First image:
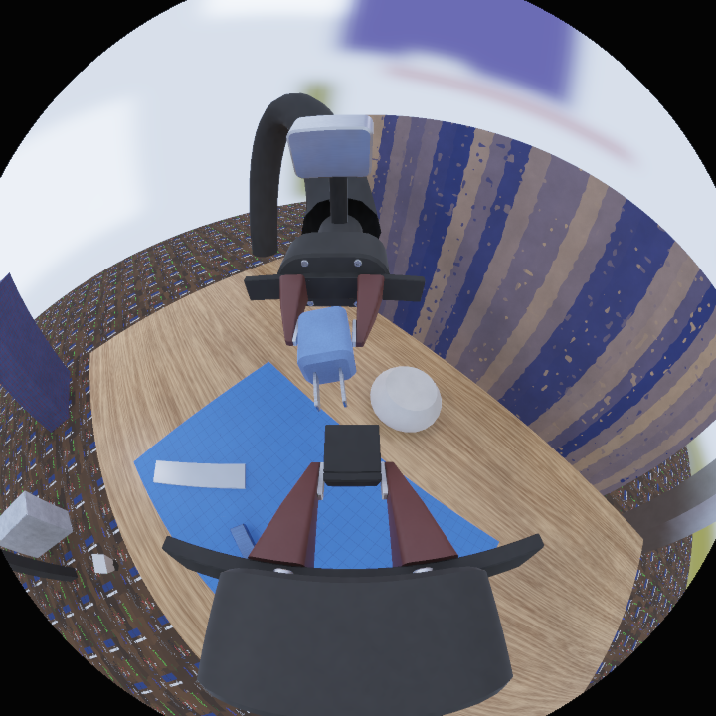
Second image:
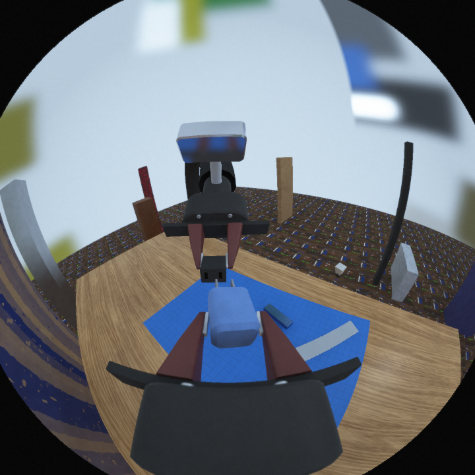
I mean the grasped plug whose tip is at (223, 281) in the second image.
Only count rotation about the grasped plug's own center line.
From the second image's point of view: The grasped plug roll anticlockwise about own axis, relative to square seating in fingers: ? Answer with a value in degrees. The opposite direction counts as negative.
-7
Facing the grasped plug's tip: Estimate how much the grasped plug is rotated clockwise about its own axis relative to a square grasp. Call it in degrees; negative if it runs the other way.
-7
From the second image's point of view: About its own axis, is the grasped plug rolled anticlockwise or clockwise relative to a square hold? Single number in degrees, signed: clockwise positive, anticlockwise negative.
7
